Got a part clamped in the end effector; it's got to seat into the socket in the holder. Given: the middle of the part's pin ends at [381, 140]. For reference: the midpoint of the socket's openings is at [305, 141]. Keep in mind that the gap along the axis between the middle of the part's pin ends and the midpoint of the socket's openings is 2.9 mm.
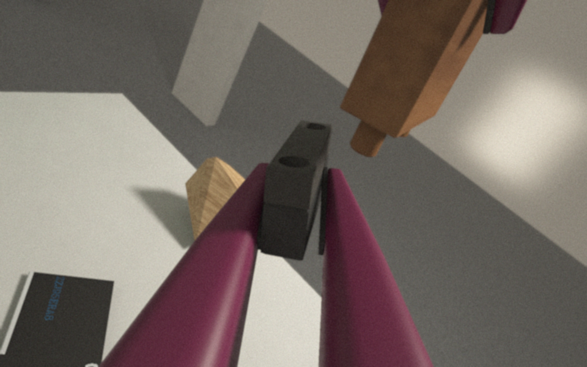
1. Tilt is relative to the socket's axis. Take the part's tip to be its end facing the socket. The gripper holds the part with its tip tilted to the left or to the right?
The tip is tilted to the left.
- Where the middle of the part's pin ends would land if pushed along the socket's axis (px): [379, 151]
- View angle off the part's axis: 76°
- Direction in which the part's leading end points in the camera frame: [-0.37, 0.82, 0.44]
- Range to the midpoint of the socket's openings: 10.6 cm
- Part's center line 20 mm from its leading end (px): [420, 68]
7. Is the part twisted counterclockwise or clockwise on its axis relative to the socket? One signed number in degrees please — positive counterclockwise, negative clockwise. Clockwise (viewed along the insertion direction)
-18
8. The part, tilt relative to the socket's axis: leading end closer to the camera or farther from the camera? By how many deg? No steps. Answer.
1° farther
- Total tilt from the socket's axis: 17°
